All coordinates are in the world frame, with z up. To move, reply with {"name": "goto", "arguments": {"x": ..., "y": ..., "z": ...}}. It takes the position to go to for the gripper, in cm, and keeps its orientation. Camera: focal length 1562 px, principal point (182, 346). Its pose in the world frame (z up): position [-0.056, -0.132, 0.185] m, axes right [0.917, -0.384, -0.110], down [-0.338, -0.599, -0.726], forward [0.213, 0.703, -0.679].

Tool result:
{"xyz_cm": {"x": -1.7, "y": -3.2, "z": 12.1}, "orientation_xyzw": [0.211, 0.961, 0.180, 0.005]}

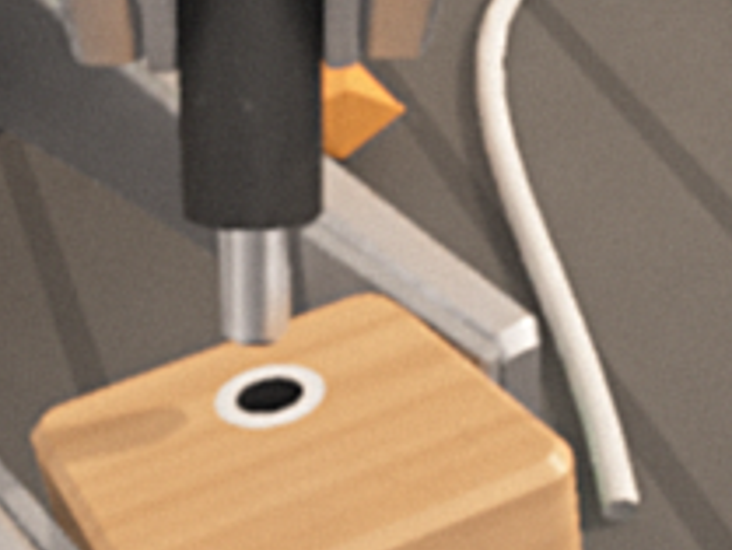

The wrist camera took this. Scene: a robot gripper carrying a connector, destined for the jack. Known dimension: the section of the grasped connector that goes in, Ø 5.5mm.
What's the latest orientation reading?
[0.211, 0.961, 0.180, 0.005]

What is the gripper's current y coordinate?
-3.2 cm

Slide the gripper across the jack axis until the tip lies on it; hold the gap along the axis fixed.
{"name": "goto", "arguments": {"x": -1.7, "y": -3.2, "z": 12.1}}

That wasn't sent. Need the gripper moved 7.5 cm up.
{"name": "goto", "arguments": {"x": -1.7, "y": -3.2, "z": 19.6}}
